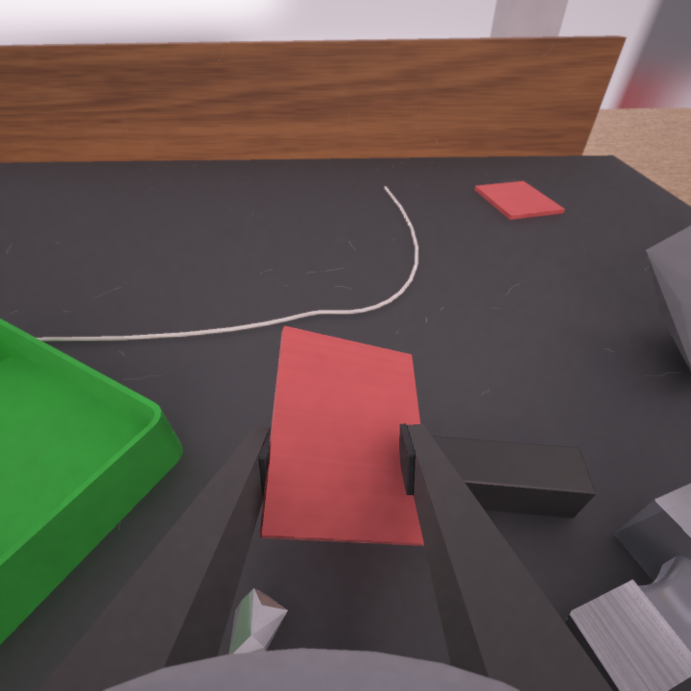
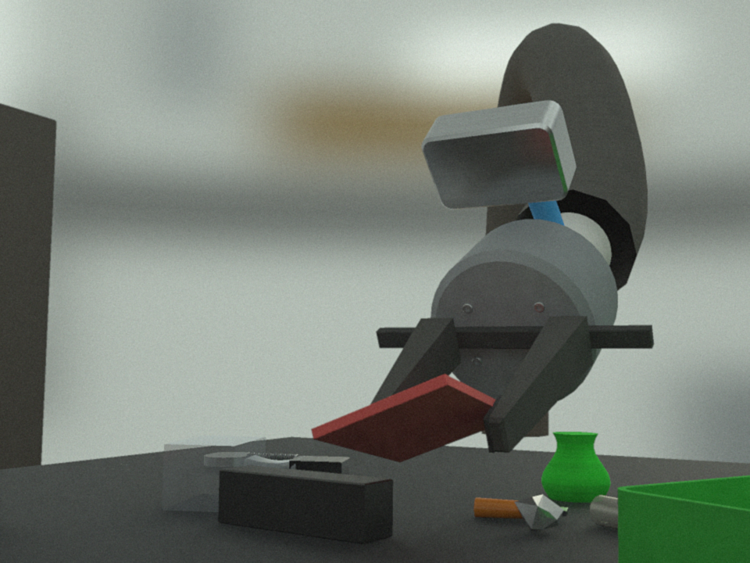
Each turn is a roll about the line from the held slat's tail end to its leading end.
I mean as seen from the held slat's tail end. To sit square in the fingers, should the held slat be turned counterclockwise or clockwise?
counterclockwise
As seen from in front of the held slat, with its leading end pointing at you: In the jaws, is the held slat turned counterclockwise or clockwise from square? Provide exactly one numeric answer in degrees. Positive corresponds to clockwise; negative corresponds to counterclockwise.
-22
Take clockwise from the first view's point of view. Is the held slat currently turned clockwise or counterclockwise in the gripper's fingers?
clockwise
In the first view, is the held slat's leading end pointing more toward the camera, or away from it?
away
